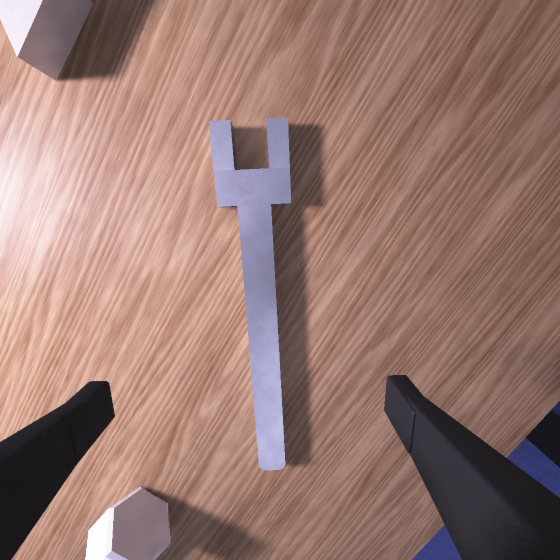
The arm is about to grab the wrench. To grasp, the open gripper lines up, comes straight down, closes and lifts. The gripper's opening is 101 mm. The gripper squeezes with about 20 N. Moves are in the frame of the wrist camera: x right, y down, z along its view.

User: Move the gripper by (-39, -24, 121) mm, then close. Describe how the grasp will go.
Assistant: It's held firmly, and lifts cleanly.

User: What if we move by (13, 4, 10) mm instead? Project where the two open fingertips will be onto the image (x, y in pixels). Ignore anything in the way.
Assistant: (158, 398) and (406, 393)

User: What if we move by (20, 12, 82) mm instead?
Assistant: (217, 363) and (368, 361)

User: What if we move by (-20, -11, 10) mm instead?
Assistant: (79, 360) and (327, 356)

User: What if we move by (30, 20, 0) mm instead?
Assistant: (193, 452) and (463, 445)
